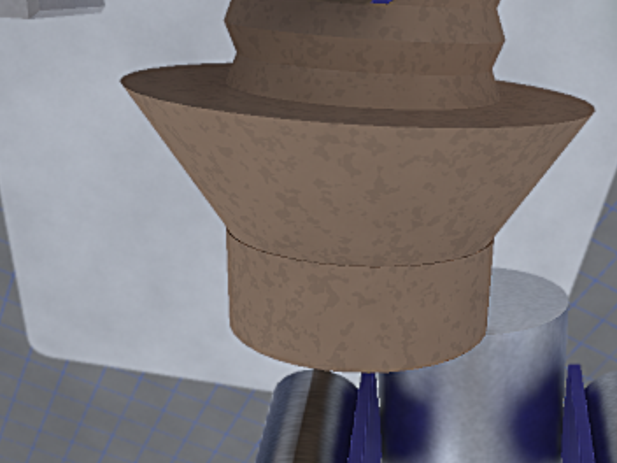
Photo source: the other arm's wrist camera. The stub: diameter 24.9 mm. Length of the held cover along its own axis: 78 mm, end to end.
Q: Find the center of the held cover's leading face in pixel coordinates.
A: (360, 320)
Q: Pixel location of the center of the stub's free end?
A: (471, 297)
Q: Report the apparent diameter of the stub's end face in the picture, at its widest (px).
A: 194 px
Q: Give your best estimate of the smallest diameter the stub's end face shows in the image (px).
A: 69 px
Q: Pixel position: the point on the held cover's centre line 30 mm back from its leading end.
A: (366, 49)
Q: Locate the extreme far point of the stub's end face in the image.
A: (465, 266)
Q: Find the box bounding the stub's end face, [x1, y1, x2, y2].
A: [374, 266, 568, 335]
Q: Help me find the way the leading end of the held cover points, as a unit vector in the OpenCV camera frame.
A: [-0.07, 0.92, 0.39]
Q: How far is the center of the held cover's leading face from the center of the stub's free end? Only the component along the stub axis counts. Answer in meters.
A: 0.001 m
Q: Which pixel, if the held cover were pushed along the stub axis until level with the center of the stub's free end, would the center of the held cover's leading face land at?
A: (360, 330)
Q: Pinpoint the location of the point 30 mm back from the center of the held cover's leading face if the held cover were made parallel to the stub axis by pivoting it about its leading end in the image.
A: (345, 49)
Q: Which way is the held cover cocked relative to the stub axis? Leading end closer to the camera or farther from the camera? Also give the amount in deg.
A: Closer, 0.9°
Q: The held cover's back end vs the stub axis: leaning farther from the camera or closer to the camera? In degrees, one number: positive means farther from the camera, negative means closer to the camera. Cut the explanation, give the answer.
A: +0.9
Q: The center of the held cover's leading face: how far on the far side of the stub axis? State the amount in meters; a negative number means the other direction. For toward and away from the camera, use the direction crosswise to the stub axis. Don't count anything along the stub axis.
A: -0.010
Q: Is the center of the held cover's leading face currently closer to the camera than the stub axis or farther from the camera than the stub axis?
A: Closer
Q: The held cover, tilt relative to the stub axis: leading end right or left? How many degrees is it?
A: Left, 4.2°
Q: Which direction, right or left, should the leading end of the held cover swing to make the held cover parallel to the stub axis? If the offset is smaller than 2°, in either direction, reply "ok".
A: Right
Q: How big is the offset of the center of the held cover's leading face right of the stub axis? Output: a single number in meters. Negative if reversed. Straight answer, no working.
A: -0.014
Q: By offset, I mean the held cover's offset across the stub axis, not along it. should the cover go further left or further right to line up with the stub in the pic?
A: further right
